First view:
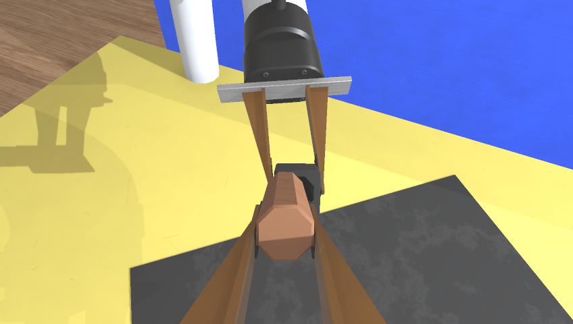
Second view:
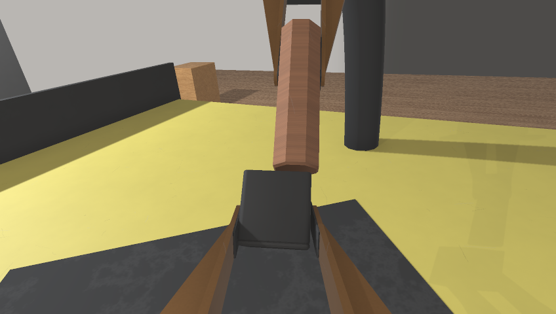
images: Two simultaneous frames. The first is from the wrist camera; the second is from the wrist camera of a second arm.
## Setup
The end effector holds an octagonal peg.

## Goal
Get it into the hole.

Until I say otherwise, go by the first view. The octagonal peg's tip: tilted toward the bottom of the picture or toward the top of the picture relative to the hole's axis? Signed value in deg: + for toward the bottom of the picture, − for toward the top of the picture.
0.4

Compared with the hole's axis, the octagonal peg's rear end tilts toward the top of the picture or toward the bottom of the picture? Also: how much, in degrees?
0.4° up

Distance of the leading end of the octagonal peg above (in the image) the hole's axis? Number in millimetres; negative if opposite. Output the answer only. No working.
4

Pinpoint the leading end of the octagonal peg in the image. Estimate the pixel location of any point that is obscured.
(285, 188)

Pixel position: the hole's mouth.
(297, 192)

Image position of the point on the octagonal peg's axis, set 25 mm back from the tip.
(285, 196)

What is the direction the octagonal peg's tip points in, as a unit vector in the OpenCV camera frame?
[-0.02, -0.10, 0.99]

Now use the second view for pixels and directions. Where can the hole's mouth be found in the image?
(279, 179)

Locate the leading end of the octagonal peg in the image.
(295, 170)

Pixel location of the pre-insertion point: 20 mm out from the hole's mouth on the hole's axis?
(281, 144)

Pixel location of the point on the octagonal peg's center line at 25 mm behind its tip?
(297, 127)

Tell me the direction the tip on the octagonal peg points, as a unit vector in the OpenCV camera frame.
[-0.05, 0.95, -0.32]

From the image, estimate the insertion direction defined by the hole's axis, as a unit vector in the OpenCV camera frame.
[-0.06, 0.94, -0.33]

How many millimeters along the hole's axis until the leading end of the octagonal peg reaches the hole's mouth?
4 mm

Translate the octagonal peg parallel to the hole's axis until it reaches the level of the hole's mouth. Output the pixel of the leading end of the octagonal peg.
(295, 177)

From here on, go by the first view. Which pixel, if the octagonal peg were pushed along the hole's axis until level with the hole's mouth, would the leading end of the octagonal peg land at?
(285, 187)
